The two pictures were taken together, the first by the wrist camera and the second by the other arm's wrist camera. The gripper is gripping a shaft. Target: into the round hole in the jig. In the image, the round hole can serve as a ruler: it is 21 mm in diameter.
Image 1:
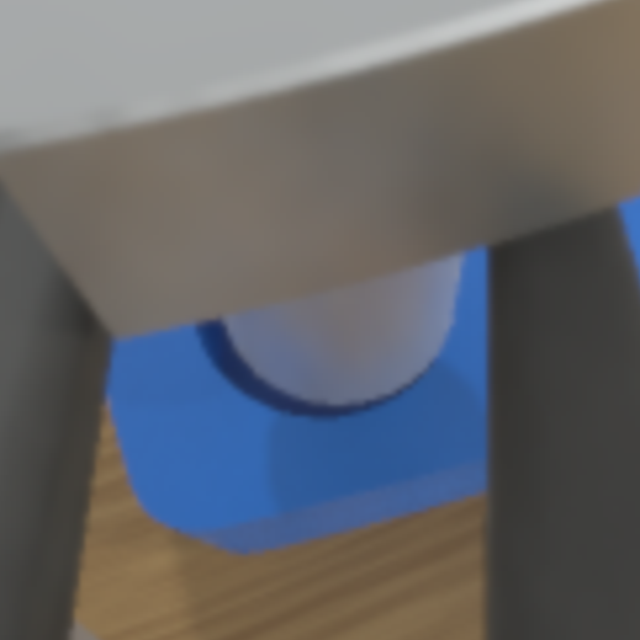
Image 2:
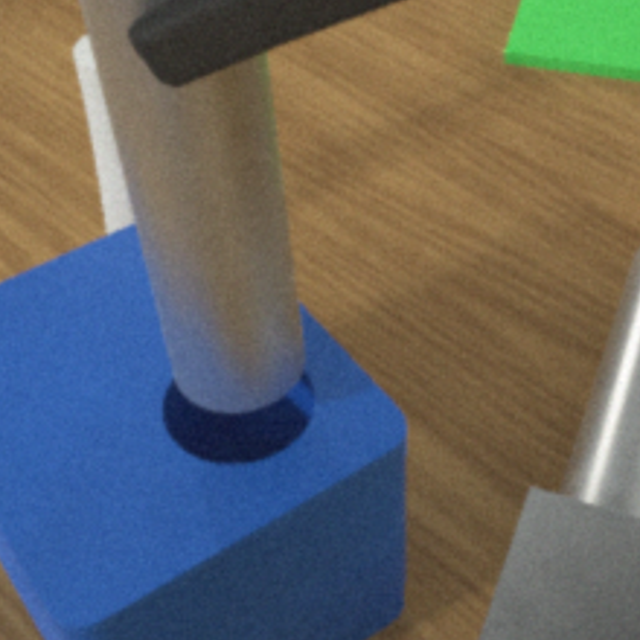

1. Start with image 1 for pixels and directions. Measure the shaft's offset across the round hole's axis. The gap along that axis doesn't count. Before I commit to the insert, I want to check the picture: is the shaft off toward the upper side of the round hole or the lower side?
It's off toward the lower side in the picture.

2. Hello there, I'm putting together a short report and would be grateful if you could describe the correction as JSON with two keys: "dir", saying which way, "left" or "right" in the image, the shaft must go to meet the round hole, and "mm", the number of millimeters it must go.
{"dir": "left", "mm": 1.6}
